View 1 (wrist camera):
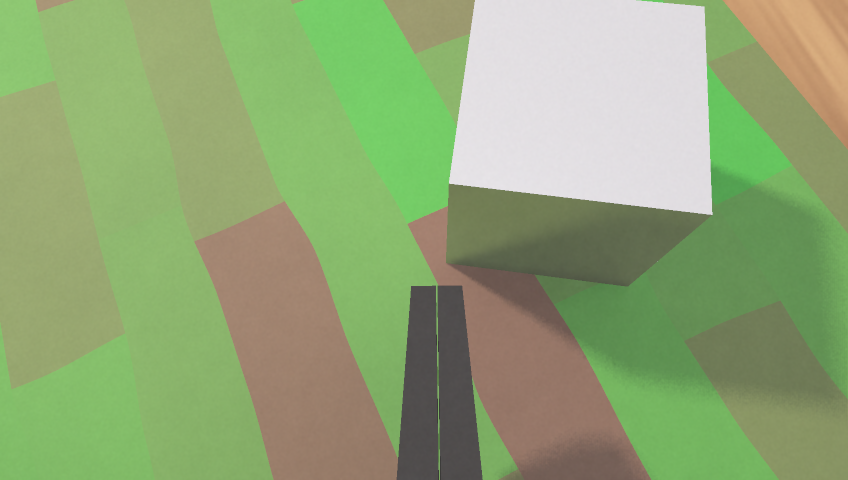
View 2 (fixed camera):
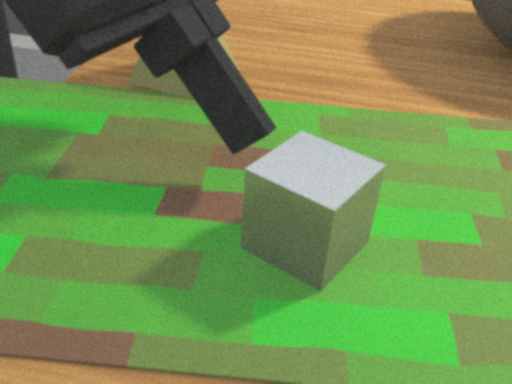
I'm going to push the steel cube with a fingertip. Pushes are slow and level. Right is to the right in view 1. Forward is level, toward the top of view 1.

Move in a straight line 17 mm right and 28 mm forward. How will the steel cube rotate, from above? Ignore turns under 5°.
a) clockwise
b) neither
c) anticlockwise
b
